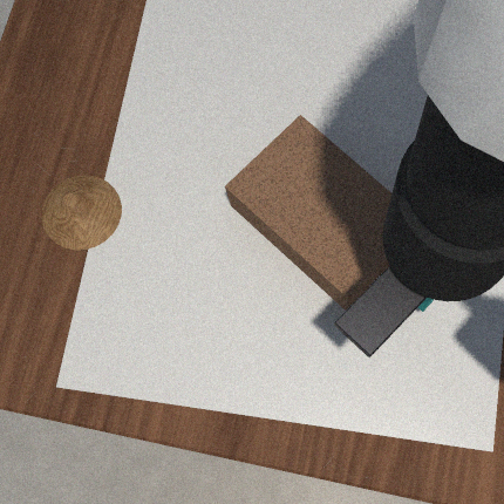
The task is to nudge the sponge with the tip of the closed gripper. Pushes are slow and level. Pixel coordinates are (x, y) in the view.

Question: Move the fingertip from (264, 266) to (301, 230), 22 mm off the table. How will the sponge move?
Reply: It slides along with almost no turn.
